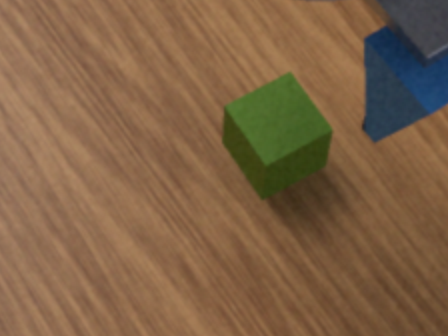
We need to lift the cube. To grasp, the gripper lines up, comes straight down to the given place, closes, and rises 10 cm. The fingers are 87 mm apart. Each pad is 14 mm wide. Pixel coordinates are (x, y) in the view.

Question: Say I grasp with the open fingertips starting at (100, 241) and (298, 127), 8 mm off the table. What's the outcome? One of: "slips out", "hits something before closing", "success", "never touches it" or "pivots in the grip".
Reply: hits something before closing
